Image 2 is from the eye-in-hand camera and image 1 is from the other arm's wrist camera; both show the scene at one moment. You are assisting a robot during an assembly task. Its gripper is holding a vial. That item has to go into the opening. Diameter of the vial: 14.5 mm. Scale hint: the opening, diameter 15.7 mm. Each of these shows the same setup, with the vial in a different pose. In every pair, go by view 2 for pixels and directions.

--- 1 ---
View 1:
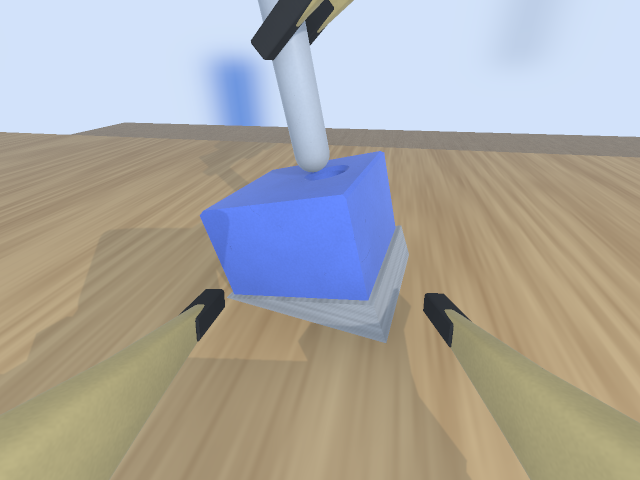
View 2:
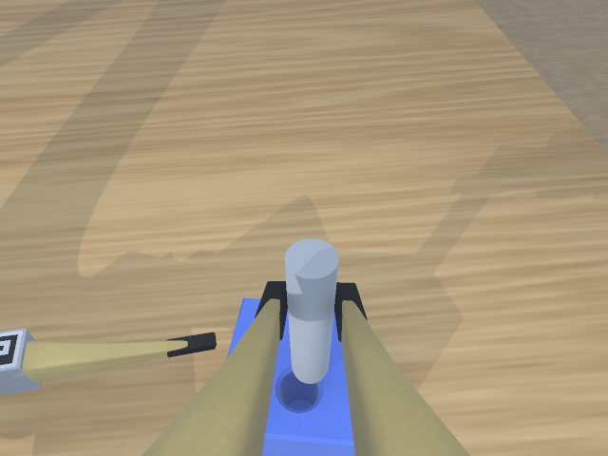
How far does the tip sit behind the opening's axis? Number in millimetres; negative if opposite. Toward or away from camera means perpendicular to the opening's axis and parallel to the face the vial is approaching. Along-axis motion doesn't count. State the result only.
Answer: +6.0
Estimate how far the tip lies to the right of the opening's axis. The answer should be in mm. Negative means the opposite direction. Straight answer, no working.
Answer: +4.2
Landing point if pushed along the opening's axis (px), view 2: (310, 372)
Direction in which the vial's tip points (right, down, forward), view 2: [0.01, 0.74, 0.68]

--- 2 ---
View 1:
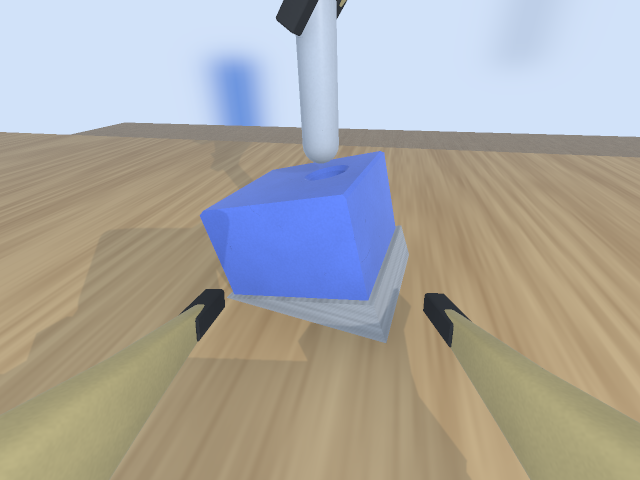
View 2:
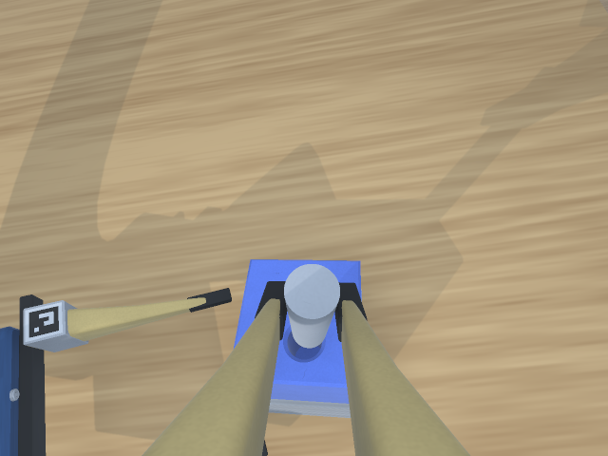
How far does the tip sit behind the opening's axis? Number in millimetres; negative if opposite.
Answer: +1.4
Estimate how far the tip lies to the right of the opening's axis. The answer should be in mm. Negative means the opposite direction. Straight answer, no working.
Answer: +2.9
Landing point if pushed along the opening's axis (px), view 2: (309, 335)
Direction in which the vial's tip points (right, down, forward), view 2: [0.00, 0.44, 0.90]
